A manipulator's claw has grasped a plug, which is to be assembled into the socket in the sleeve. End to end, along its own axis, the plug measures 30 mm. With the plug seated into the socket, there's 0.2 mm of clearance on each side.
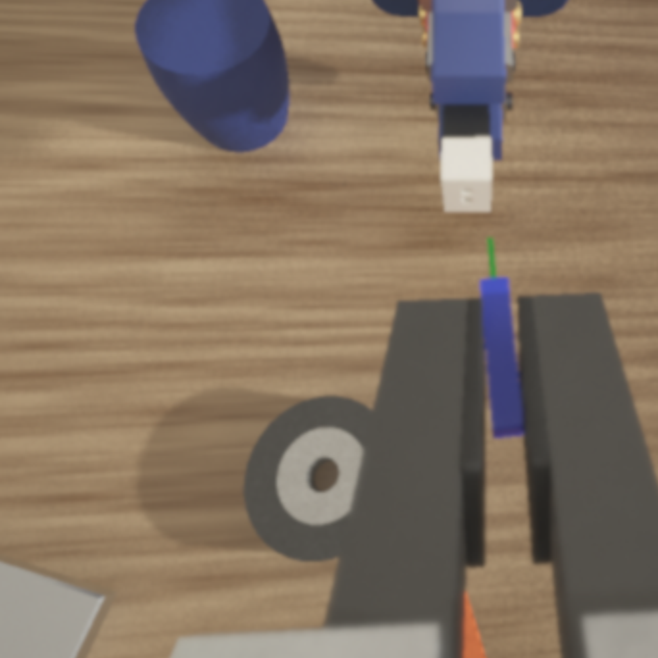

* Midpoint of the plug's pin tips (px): [490, 243]
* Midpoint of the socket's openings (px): [467, 196]
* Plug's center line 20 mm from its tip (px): [501, 363]
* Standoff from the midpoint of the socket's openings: 10.4 mm
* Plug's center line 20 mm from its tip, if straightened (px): [492, 364]
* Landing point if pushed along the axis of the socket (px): [489, 188]

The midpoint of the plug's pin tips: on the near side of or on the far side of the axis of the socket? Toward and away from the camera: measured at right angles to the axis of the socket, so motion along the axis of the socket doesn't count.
Near side

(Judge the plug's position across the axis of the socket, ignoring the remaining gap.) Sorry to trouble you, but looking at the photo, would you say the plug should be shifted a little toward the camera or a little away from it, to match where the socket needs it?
away

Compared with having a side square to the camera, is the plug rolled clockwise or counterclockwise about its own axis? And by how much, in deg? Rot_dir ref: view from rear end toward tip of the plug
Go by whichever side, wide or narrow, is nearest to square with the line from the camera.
Hard to tell from this view: somewhere between 30 degrees clockwise and 4 degrees counterclockwise. I'd look again from closer, or from another side.

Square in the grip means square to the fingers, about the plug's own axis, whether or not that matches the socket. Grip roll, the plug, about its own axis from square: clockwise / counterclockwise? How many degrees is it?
Unclear from this view: probably between 7 degrees clockwise and 27 degrees counterclockwise. A closer look or another angle would help.

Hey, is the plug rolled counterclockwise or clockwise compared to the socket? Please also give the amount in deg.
Unclear from this view: probably between 14 degrees clockwise and 20 degrees counterclockwise. A closer look or another angle would help.

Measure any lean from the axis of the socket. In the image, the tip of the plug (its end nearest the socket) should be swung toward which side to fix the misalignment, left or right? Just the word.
right

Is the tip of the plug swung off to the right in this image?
No.
